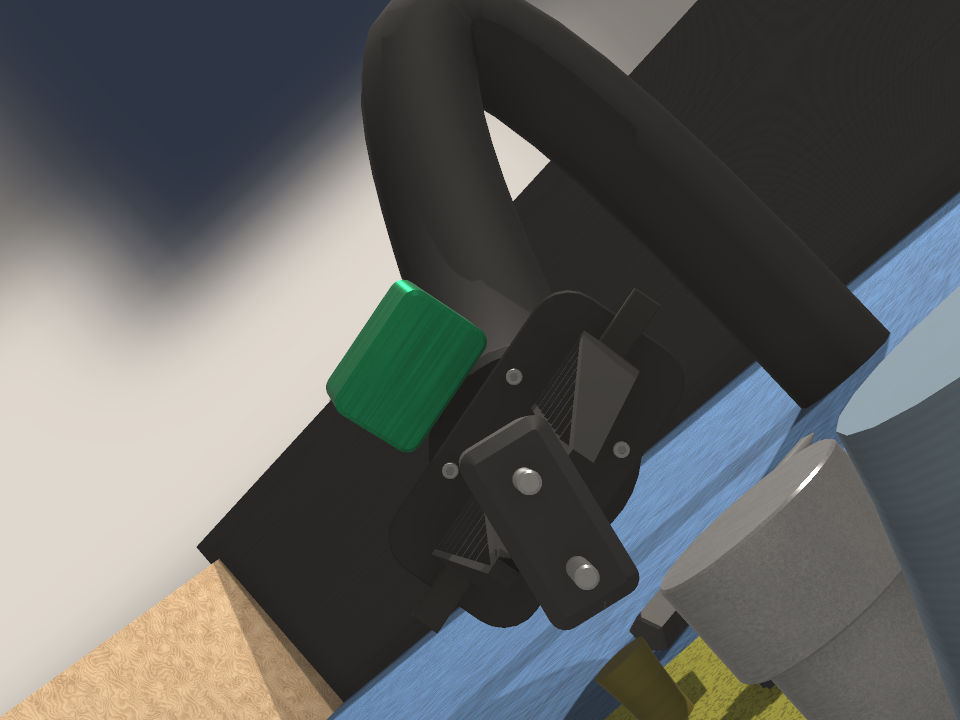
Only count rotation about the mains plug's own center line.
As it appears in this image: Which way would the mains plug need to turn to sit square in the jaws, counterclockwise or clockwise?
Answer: counterclockwise

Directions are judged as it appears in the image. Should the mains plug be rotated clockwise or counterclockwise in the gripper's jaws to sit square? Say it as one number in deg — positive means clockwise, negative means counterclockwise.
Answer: -25

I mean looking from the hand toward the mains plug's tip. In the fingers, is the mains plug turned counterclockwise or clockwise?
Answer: counterclockwise
